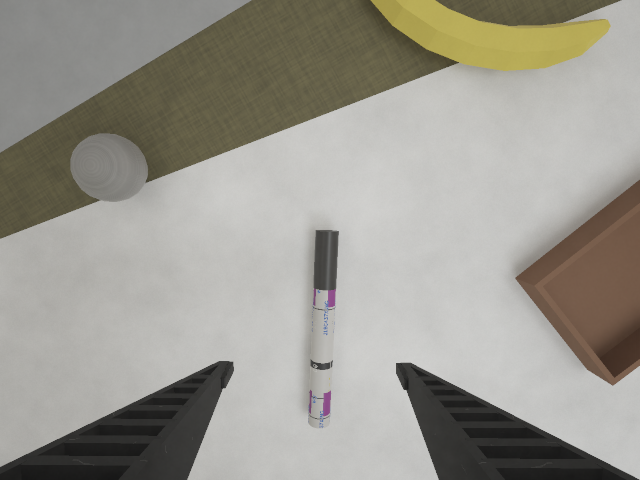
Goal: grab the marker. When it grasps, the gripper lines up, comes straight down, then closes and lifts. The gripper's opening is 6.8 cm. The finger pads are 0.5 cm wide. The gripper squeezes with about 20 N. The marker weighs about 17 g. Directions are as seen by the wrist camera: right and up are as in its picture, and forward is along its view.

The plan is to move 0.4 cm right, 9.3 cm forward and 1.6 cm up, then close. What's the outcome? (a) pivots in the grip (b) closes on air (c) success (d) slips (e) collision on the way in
b
